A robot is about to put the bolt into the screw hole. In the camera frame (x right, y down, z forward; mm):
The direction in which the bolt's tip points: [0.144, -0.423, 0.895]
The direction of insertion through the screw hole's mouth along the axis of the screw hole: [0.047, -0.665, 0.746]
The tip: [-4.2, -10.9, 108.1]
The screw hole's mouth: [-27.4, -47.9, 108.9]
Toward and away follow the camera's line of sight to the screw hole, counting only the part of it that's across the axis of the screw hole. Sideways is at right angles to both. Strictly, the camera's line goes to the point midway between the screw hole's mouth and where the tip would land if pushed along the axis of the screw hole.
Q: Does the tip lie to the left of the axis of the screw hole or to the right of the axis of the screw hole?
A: right
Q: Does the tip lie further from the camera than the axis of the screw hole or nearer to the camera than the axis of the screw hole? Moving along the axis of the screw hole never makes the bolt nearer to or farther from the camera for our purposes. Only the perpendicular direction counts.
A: further
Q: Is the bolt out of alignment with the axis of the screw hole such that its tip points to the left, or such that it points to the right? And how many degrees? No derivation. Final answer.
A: right, 11°
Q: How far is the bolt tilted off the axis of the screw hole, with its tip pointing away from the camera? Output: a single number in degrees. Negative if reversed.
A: +13
